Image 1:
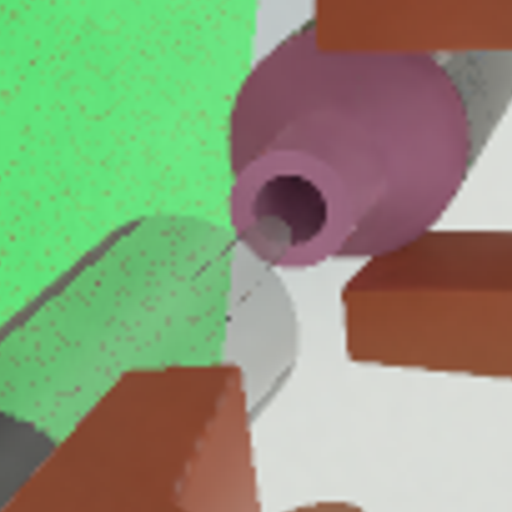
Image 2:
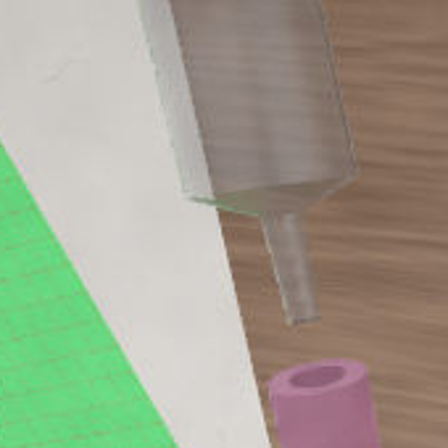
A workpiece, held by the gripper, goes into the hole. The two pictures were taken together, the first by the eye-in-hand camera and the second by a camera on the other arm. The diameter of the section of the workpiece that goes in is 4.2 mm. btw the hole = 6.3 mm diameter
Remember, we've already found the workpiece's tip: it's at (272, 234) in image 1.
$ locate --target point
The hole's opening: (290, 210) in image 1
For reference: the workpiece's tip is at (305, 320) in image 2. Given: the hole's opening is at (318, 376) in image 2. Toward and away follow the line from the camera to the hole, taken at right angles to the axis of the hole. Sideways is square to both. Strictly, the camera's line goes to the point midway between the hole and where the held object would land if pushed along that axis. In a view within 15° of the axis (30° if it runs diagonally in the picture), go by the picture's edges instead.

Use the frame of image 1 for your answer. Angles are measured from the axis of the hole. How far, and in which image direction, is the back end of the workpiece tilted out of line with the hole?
9° to the left
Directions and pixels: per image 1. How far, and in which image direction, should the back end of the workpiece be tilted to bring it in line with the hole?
9° to the right
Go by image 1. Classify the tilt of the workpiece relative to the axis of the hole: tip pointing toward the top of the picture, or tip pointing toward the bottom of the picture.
Up
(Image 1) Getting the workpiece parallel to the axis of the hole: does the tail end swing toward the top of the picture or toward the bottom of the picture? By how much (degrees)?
Up, 7 degrees
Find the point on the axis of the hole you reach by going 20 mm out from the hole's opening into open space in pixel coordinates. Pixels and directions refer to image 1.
(221, 289)
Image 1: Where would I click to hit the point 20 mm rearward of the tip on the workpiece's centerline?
(157, 351)
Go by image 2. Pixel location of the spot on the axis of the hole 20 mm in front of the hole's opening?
(284, 205)
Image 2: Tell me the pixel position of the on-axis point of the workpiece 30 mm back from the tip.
(243, 46)
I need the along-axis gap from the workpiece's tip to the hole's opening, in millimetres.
7 mm
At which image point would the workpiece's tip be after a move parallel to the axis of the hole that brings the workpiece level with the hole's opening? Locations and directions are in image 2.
(317, 377)
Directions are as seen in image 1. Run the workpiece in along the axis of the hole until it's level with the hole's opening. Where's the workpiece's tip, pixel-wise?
(294, 209)
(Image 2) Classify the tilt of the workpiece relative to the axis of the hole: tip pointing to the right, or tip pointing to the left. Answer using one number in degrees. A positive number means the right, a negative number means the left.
2
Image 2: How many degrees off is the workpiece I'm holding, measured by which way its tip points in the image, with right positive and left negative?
2°
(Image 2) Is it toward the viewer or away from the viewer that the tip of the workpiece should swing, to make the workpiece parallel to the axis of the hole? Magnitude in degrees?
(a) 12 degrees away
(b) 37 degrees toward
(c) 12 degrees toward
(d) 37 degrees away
a
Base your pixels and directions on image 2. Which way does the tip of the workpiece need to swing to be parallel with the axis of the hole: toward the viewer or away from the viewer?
Away
